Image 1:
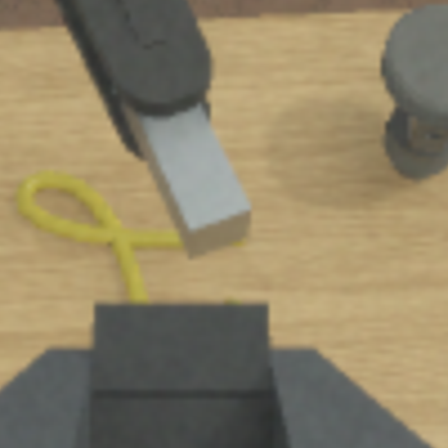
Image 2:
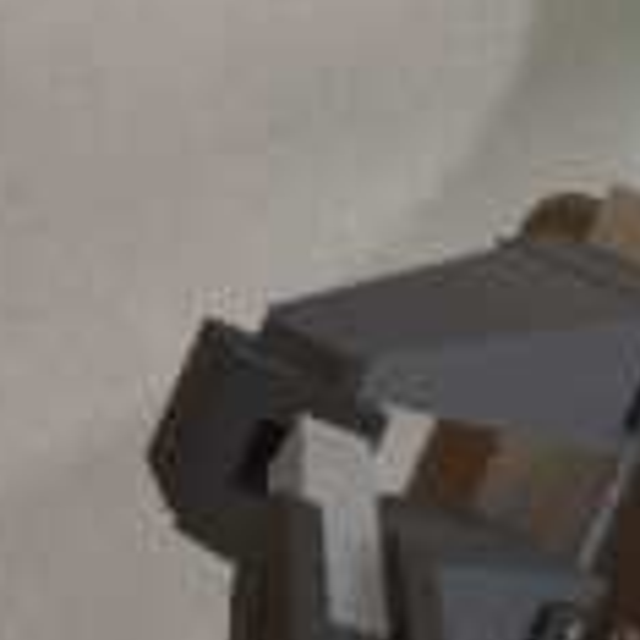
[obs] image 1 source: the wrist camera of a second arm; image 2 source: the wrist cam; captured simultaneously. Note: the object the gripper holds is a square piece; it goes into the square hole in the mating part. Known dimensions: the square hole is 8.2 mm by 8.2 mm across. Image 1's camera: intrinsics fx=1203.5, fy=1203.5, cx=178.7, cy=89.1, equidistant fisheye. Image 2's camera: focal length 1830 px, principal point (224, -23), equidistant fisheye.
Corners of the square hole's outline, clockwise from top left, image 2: (260, 415), (331, 443), (300, 513), (228, 486)
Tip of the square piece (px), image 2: (318, 455)

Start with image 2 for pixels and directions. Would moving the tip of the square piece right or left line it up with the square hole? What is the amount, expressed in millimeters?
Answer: 2 mm left

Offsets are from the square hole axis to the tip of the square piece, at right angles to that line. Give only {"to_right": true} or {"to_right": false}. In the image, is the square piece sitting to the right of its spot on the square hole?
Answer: {"to_right": true}

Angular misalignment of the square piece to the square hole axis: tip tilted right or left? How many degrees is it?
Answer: 9° right

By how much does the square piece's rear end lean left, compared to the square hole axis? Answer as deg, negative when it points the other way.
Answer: 9
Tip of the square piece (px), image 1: (220, 234)
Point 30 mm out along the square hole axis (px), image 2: (340, 552)
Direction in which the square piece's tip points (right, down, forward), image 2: [0.01, -0.34, 0.94]
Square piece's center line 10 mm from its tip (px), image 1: (186, 163)
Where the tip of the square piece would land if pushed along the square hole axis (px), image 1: (221, 336)

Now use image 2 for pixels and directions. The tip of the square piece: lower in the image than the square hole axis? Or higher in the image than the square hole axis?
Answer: Higher
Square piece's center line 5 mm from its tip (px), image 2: (320, 486)
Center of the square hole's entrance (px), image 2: (280, 465)

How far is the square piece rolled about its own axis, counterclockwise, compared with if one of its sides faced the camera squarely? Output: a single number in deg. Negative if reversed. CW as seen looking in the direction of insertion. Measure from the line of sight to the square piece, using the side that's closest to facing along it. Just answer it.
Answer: -29
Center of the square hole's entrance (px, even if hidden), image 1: (181, 335)

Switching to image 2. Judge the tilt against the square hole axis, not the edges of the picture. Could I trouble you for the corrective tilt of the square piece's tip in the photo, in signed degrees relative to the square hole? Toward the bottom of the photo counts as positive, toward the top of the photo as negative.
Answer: +20°

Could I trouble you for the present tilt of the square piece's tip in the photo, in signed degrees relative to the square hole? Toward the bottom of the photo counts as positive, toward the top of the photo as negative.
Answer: -20°
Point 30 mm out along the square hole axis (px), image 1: (180, 102)
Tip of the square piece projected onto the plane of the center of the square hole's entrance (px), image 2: (295, 425)

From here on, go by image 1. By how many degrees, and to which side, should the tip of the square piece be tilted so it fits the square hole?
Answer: 22° to the left

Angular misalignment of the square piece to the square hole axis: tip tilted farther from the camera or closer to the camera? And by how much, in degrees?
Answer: 1° farther
